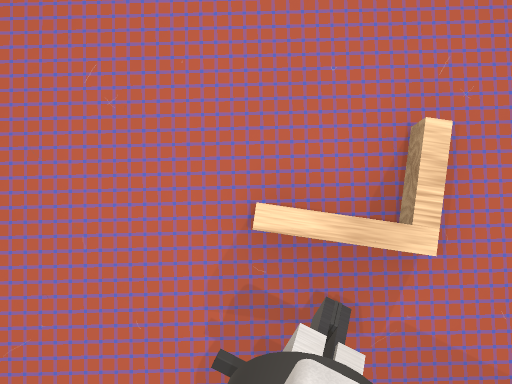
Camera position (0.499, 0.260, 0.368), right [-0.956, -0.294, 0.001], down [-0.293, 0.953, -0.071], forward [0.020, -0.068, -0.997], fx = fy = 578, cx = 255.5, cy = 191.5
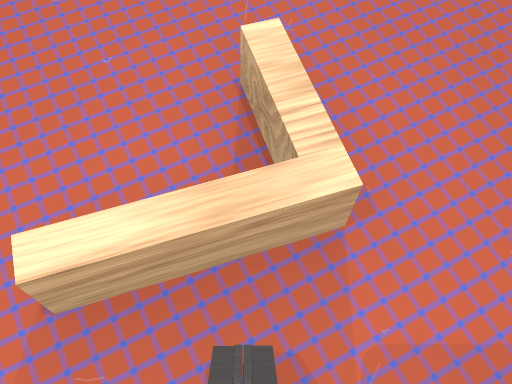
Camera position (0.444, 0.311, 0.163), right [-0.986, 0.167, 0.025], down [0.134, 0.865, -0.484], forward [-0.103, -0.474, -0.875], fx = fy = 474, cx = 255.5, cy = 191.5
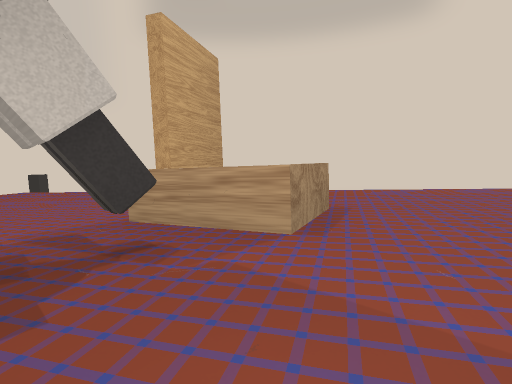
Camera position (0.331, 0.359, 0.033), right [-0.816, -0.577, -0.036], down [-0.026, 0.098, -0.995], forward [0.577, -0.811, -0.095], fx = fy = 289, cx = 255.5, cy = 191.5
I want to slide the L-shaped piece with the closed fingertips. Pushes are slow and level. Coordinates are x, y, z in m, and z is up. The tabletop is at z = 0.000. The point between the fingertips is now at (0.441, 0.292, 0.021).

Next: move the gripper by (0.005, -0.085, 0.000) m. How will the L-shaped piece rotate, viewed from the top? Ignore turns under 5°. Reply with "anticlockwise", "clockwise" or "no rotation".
clockwise

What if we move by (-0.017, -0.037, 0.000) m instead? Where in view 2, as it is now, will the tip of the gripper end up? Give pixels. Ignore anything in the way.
(277, 247)

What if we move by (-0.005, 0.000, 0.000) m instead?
(259, 373)
